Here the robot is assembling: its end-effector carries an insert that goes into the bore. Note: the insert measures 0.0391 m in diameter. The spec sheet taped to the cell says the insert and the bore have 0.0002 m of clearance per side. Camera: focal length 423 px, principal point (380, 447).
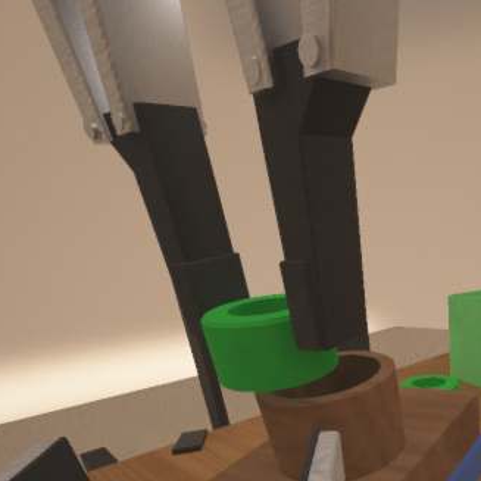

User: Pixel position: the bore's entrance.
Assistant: (324, 374)
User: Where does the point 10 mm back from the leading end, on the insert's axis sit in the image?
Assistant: (273, 338)
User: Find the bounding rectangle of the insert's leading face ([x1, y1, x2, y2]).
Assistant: [219, 348, 338, 392]
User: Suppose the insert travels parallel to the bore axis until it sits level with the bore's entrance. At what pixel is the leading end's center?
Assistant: (285, 386)
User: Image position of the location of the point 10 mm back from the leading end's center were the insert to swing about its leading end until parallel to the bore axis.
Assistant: (271, 338)
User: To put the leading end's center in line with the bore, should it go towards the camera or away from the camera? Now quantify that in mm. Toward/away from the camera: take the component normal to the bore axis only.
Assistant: 3 mm away
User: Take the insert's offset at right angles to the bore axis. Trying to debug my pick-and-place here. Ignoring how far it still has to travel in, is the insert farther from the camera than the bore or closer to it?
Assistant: Closer
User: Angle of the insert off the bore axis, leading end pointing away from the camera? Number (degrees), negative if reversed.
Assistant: 2
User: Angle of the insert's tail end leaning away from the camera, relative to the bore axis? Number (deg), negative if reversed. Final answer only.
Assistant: -2
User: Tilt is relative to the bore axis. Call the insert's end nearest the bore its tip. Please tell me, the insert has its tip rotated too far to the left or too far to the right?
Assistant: Too far to the left.
